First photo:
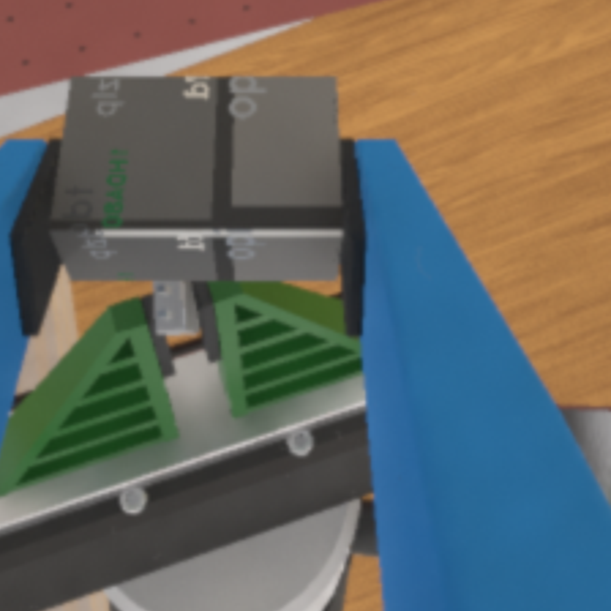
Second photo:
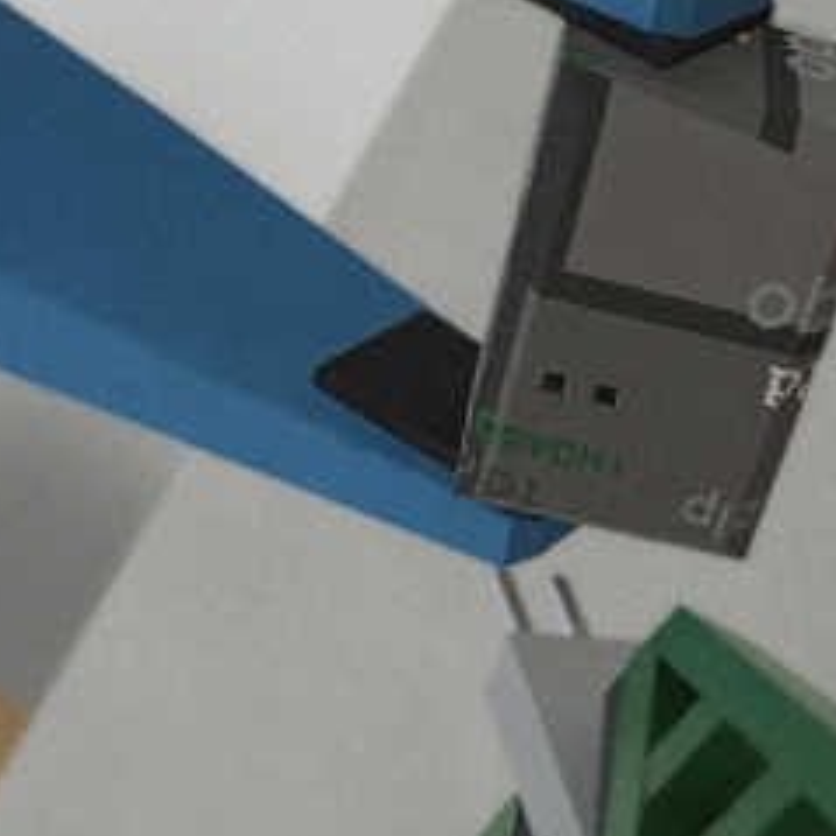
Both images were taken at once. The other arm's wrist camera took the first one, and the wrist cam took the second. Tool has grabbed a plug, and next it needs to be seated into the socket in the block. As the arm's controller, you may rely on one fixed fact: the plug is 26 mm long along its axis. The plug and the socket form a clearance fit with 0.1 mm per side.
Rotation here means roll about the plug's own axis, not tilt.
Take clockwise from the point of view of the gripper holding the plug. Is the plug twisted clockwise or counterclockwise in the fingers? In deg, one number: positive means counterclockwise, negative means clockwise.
13
